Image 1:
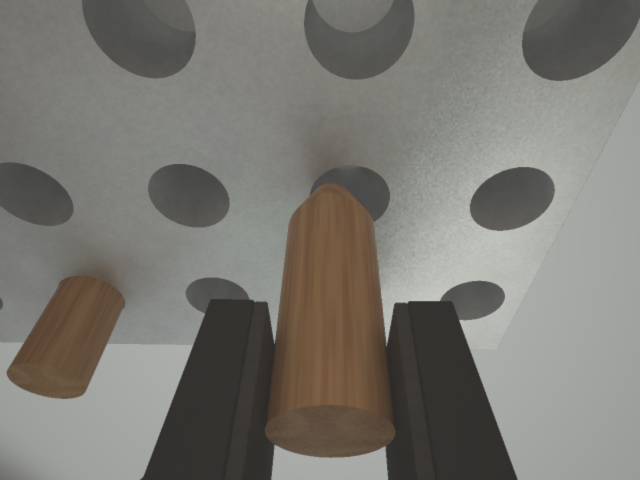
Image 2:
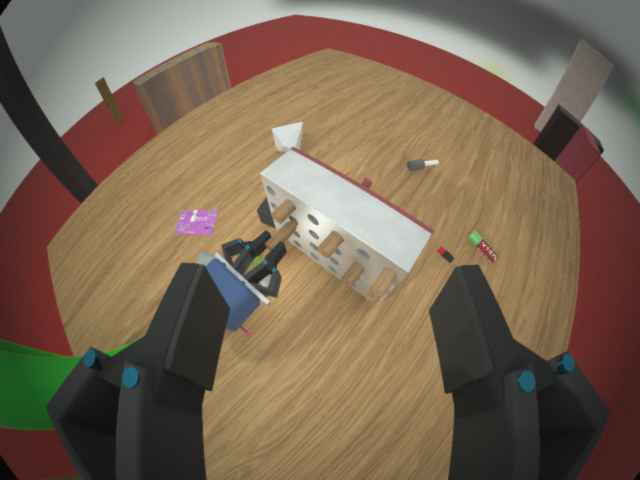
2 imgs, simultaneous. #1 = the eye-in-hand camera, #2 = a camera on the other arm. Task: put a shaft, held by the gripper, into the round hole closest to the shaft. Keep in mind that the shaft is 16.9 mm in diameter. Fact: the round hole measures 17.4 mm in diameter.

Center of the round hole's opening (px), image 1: (349, 199)
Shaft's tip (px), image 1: (331, 198)
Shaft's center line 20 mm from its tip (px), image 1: (331, 266)
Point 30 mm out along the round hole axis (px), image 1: (354, 312)
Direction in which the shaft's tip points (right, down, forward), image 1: [0.02, -0.70, 0.72]
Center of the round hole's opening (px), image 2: (293, 220)
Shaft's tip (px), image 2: (295, 222)
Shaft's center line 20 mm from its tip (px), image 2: (285, 232)
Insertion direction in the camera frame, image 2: [0.62, -0.68, 0.39]
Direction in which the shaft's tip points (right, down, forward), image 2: [0.62, -0.68, 0.39]
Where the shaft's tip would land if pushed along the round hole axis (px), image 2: (295, 221)
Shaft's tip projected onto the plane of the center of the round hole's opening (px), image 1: (331, 198)

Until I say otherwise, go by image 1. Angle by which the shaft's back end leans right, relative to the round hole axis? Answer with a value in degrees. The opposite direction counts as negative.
0.0

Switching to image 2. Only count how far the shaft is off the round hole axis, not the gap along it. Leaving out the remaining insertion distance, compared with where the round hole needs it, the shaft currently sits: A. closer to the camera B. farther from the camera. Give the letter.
A

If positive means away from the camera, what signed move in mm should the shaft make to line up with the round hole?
+1.5 mm

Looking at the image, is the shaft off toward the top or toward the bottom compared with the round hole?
It's off toward the bottom of the image.

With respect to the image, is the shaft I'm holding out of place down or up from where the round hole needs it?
down
